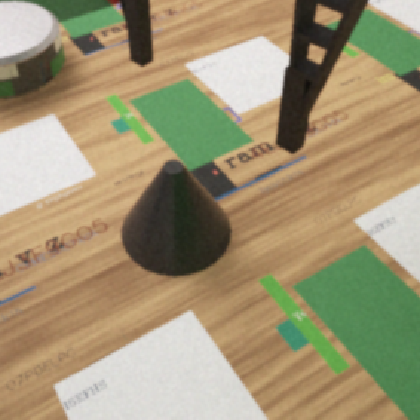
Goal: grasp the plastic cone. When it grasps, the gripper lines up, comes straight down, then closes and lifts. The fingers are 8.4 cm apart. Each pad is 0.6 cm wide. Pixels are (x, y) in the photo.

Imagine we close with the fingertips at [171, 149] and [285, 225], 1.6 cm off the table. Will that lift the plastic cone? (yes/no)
no
